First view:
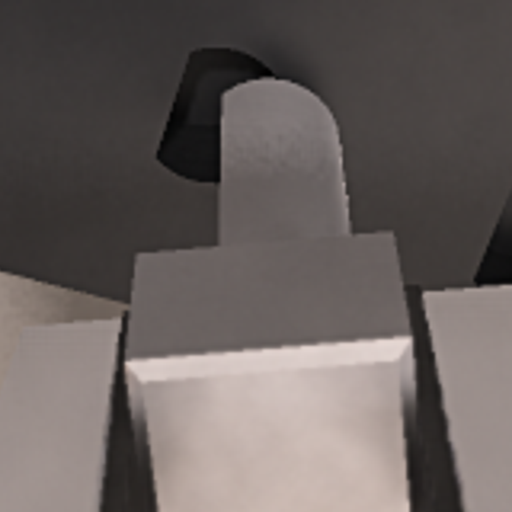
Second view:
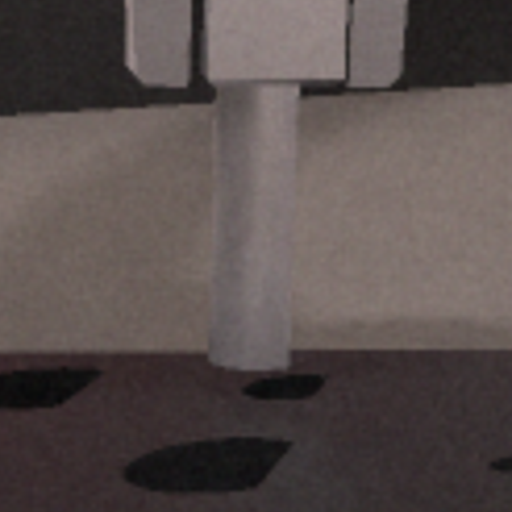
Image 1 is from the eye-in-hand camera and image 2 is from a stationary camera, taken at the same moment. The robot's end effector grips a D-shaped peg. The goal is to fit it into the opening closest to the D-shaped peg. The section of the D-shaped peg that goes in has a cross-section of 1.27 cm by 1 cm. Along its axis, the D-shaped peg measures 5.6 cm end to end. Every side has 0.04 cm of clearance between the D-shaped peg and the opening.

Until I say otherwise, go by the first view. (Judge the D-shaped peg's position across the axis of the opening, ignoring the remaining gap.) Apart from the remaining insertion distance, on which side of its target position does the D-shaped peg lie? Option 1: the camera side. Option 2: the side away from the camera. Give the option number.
2
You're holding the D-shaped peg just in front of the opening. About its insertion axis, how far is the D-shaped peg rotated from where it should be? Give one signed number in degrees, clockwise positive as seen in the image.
-24°
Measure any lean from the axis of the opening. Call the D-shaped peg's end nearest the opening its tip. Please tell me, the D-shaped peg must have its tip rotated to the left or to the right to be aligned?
To the left.
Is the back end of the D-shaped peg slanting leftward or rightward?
It slants leftward.
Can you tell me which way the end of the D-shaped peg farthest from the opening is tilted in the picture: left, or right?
Left
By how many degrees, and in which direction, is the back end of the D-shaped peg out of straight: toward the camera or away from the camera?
2°, toward the camera
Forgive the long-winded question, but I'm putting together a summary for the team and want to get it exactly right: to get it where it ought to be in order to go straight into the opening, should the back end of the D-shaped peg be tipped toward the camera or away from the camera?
Away
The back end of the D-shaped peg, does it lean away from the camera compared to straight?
No
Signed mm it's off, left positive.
-4 mm
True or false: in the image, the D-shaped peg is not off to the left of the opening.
True
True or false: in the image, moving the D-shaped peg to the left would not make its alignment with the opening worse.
True
